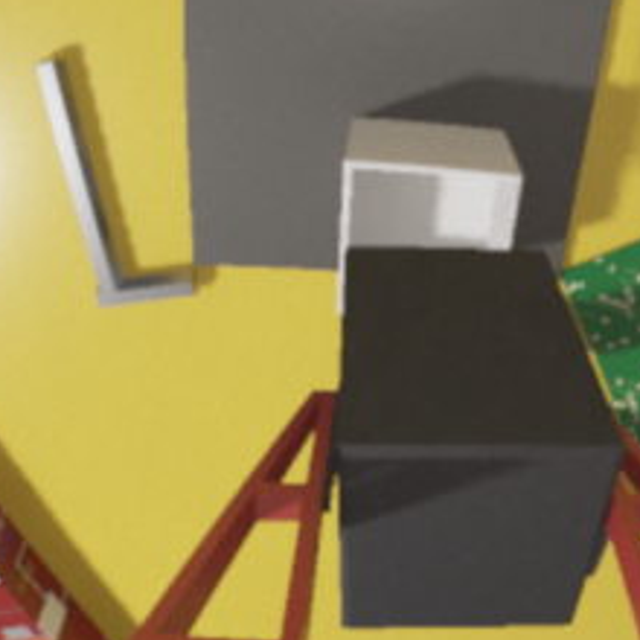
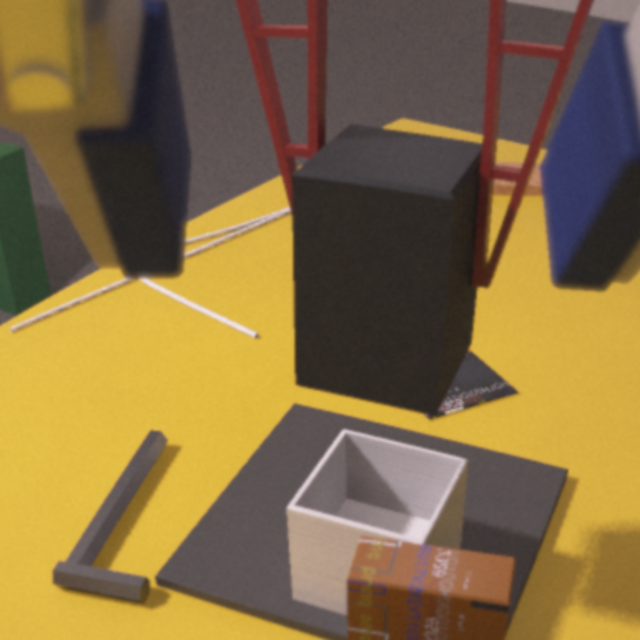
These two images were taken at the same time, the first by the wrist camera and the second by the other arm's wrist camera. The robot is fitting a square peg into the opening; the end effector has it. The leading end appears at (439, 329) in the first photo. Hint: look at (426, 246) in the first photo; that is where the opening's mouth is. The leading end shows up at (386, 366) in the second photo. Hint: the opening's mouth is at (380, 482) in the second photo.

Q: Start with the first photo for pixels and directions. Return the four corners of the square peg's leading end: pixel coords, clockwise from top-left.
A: (351, 248), (536, 253), (515, 401), (351, 399)
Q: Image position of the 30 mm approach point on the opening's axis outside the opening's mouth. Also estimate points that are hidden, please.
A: (431, 307)
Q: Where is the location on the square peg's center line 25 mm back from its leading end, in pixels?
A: (451, 404)
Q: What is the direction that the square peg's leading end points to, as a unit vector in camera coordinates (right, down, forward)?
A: [-0.01, -0.68, 0.73]
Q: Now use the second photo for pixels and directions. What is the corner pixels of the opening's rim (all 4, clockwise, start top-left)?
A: (345, 432), (462, 460), (419, 539), (293, 505)
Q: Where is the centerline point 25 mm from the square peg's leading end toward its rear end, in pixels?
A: (390, 282)
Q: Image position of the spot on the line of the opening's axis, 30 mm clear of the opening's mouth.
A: (381, 395)
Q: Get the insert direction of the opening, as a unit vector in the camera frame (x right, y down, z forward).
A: [0.03, 0.74, 0.67]
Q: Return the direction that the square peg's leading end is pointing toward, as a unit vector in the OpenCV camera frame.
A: [0.00, 0.73, 0.68]
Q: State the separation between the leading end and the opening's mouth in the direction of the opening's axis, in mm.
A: 39.4
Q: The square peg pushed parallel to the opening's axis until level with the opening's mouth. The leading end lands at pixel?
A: (385, 482)
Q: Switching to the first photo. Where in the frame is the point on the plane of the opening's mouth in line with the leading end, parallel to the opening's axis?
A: (431, 244)
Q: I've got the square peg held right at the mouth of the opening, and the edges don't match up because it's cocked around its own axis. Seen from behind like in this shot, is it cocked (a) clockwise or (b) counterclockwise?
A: b
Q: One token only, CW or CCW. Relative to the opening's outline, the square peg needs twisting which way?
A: CW
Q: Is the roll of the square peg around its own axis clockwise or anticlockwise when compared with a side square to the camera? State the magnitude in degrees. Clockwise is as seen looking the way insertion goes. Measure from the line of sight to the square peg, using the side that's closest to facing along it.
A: 11° clockwise
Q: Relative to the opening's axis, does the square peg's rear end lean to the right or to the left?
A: right
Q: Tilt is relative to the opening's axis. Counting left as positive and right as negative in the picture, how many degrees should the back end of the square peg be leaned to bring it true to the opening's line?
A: 2°
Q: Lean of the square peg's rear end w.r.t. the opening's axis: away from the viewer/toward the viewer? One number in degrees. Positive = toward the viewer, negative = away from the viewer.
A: 0
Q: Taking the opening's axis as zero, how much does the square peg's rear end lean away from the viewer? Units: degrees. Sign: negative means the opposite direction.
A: 0
